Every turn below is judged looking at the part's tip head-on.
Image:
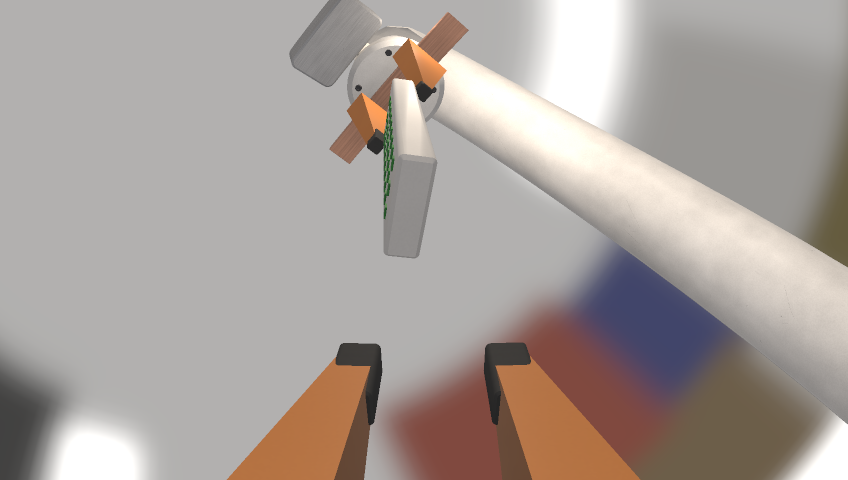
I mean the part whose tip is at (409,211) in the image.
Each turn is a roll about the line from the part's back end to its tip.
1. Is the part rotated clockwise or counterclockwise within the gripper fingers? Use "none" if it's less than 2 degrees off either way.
Counterclockwise

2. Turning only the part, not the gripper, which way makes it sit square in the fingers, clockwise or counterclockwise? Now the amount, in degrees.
Clockwise, 32 degrees

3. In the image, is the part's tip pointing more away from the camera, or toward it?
Toward
